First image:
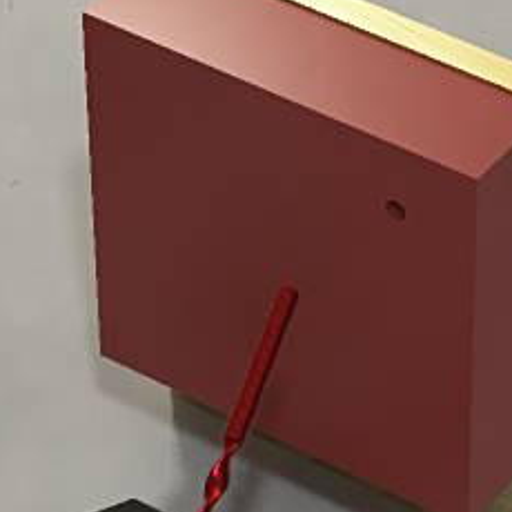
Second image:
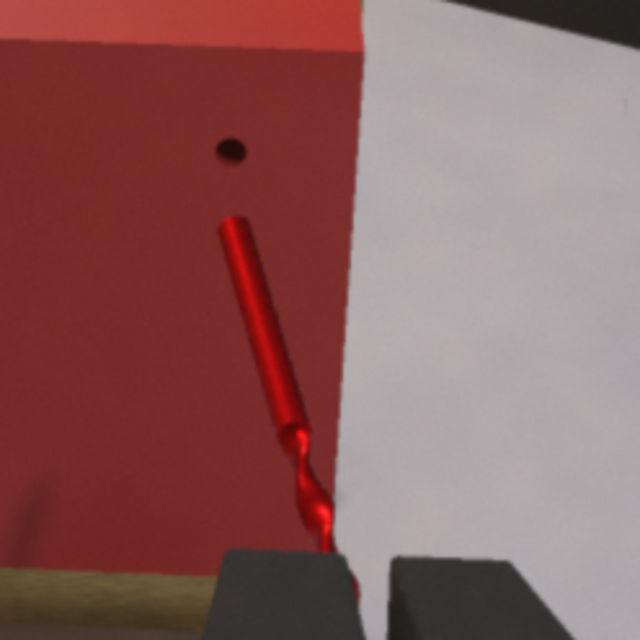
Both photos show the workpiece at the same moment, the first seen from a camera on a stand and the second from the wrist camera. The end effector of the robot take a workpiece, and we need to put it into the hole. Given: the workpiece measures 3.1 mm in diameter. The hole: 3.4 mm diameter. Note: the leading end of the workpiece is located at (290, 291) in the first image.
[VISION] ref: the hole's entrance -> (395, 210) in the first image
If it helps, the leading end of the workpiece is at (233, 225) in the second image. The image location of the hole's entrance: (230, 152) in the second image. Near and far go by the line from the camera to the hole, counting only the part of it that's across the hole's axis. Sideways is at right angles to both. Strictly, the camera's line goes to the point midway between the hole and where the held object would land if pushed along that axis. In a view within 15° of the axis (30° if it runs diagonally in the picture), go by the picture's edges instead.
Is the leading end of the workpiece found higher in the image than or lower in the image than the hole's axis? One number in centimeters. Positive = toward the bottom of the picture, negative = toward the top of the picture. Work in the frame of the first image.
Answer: -0.2
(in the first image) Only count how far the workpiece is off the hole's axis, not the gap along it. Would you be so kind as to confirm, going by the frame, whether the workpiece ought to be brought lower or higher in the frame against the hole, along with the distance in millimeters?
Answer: Lower, 2 mm
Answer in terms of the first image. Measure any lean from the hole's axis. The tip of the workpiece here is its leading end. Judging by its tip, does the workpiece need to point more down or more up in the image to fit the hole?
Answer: down
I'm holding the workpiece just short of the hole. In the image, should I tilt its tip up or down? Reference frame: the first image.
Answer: Down
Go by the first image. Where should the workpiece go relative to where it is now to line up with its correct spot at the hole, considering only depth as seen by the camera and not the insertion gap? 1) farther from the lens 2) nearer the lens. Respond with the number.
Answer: 1
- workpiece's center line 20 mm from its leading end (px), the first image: (243, 415)
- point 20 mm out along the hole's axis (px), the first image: (315, 287)
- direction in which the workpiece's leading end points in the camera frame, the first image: [0.34, -0.85, 0.41]
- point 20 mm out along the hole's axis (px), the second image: (226, 237)
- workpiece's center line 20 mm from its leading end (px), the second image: (282, 392)
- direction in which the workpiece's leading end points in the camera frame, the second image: [-0.20, -0.72, 0.67]
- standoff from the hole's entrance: 2.7 cm
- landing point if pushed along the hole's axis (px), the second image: (238, 110)
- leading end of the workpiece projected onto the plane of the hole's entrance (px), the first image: (399, 185)
